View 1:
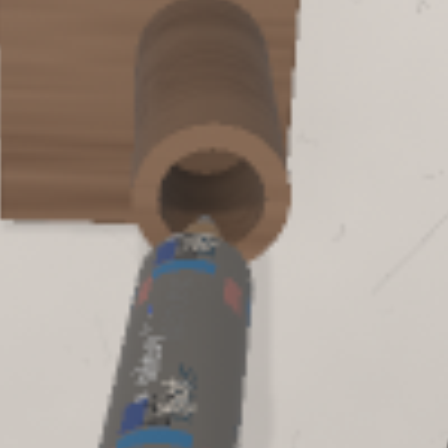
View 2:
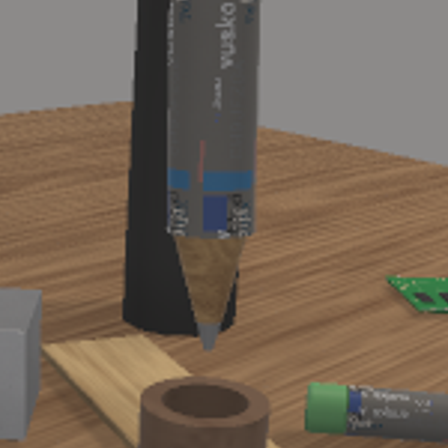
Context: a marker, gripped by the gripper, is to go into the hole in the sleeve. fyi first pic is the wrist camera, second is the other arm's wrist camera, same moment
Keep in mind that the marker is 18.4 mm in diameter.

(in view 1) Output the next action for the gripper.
Tilt the marker's back end 5° to the right, pivoting on its leading end. Shift the marker 1.3 mm to the right and 1.2 mm away from the viewer. Then push it straight in.

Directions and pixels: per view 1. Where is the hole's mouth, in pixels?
(211, 199)

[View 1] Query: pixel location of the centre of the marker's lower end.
(205, 220)

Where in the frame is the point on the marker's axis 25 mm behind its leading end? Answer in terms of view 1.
(195, 283)

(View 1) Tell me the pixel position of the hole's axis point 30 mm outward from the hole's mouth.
(217, 275)

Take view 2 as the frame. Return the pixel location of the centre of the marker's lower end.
(208, 350)

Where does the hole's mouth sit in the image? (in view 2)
(205, 400)

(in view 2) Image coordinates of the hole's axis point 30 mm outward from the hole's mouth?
(215, 267)

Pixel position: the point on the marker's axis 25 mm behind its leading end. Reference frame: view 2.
(210, 234)

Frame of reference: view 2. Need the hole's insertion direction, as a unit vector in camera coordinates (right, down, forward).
[-0.07, 0.93, 0.36]

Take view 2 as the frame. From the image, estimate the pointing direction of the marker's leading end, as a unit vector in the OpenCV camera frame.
[-0.02, 0.96, 0.29]

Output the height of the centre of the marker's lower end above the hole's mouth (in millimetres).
11.1 mm

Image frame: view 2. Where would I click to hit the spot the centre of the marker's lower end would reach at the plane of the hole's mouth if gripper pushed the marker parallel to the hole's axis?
(205, 397)

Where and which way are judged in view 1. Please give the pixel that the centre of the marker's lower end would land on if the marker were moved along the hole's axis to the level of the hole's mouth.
(203, 194)
